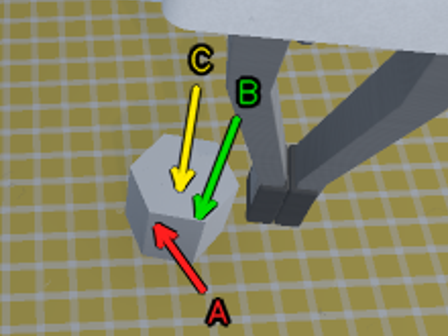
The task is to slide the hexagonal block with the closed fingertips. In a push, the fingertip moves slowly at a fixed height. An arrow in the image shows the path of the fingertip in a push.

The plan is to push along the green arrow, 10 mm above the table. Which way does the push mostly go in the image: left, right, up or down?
down

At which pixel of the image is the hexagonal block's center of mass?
[178, 200]

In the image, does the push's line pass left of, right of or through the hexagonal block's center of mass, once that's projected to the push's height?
Right of it

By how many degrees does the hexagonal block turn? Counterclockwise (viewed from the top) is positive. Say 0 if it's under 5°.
-18
